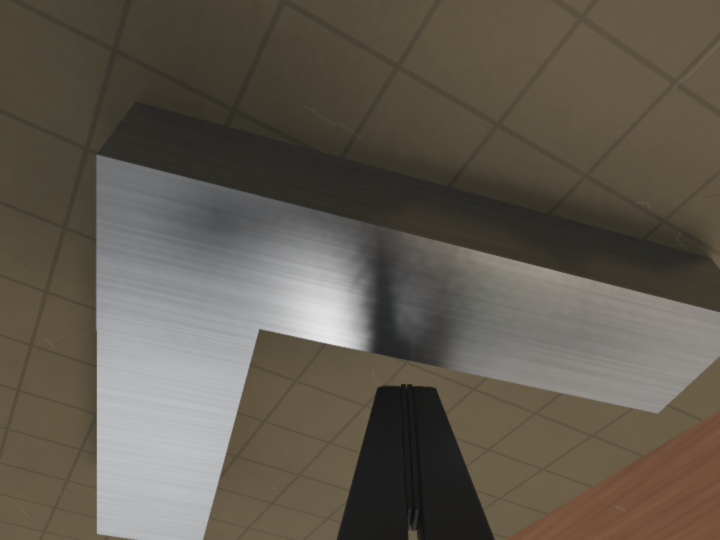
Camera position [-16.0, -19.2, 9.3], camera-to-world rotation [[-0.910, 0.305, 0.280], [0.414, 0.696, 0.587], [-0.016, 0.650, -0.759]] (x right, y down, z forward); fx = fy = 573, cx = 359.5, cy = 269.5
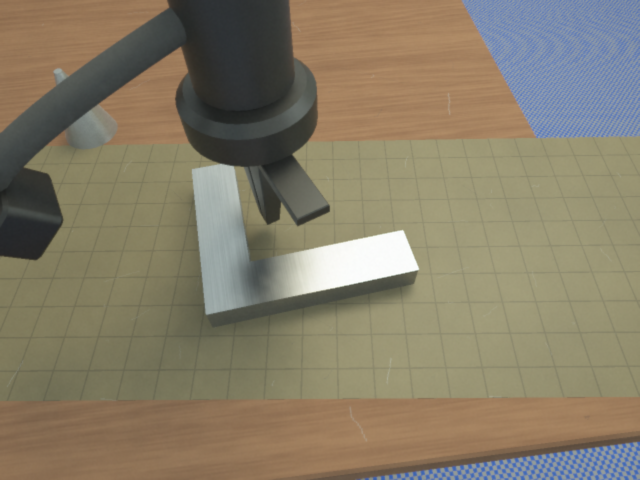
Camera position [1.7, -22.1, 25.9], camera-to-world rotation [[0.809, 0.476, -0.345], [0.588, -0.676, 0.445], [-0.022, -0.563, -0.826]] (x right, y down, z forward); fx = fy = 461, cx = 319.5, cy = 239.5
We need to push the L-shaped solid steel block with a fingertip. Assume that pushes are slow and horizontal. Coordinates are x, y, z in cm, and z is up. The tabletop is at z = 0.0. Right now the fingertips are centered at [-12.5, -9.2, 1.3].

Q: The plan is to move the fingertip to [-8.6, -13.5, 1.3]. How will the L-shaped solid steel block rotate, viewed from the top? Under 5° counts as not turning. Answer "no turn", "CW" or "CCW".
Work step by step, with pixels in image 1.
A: The push goes from [405, 396] to [147, 319].
In image 1, it goes mostly left.
The center of mass is at [292, 350]. Projected to the push's height, it's at [290, 363].
The push's line passes through the center of mass.
Pushing left, through the center of mass, slides it with almost no turn.
Answer: no turn

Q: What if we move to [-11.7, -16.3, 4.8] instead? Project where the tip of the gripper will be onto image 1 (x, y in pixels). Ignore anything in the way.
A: [118, 307]

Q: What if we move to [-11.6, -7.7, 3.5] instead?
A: [398, 528]
